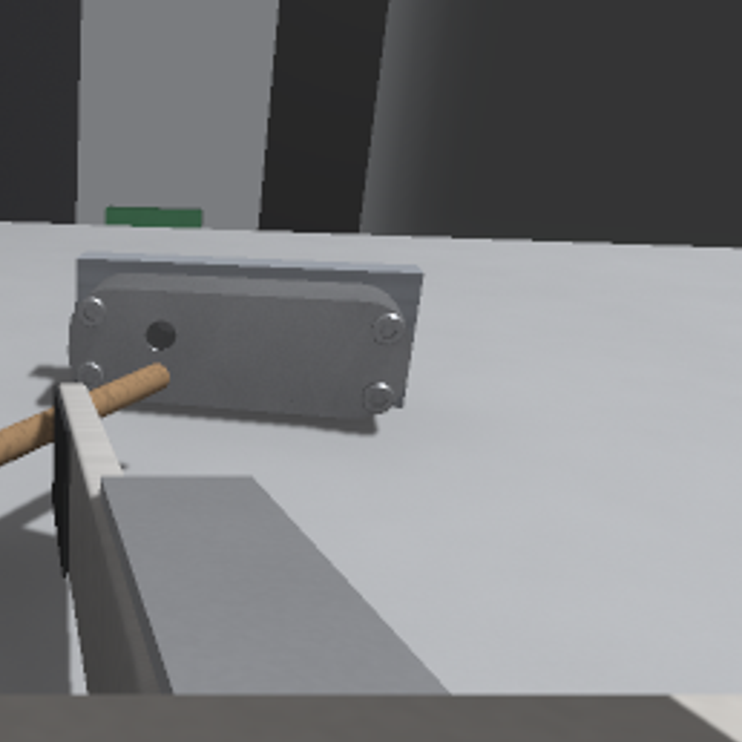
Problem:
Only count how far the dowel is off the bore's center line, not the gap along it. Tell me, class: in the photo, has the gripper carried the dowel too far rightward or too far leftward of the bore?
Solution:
It has carried it too far rightward.
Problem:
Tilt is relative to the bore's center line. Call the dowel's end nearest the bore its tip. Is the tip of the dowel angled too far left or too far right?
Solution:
Too far right
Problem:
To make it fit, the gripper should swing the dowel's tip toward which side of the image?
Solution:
Left
